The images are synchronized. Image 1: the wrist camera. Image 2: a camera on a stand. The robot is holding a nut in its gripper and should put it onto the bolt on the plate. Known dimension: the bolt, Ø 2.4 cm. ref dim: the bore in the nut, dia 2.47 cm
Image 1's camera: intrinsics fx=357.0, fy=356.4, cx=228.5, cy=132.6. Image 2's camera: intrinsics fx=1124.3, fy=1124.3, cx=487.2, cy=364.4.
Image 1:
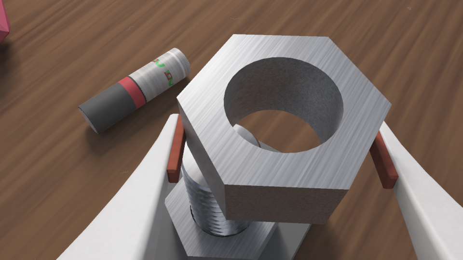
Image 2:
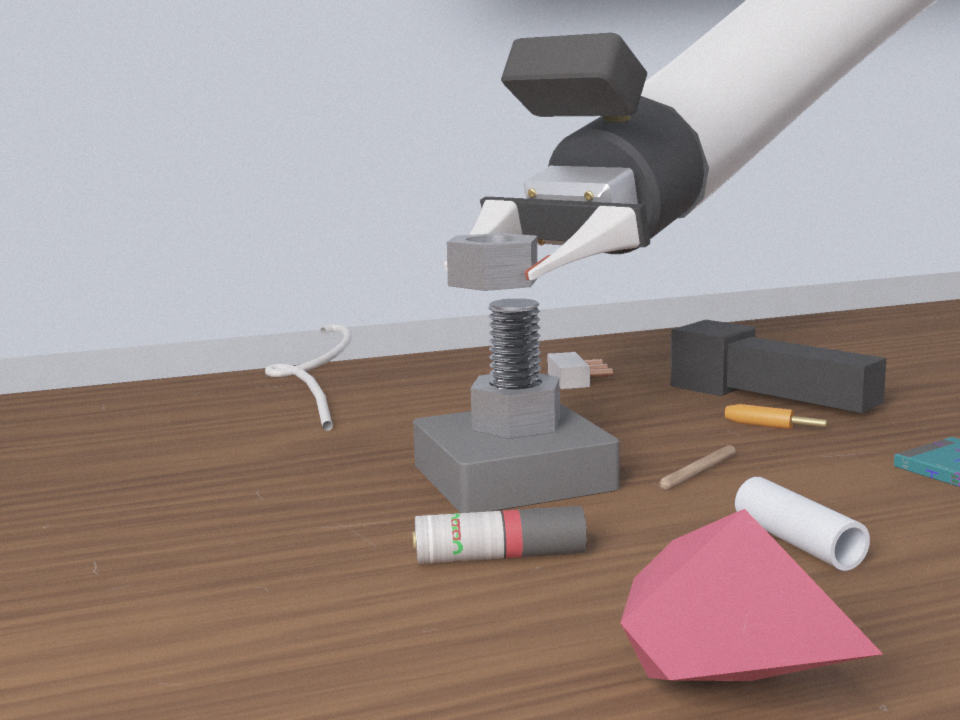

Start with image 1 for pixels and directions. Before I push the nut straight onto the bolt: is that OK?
Not yet. Shift the nut 13.8 mm left and 1.7 mm to the far side. Then slide it straight on.
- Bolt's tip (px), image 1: (221, 153)
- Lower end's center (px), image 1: (273, 148)
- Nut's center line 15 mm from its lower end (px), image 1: (280, 115)
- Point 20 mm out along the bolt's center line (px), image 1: (219, 111)
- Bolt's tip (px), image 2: (513, 302)
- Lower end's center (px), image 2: (493, 282)
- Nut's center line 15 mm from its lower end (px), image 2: (492, 250)
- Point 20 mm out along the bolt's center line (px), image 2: (513, 259)
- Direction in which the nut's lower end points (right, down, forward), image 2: [0.02, 0.97, 0.24]
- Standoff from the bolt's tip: 7.7 mm
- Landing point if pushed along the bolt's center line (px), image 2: (493, 299)
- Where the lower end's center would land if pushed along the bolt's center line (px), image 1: (270, 162)
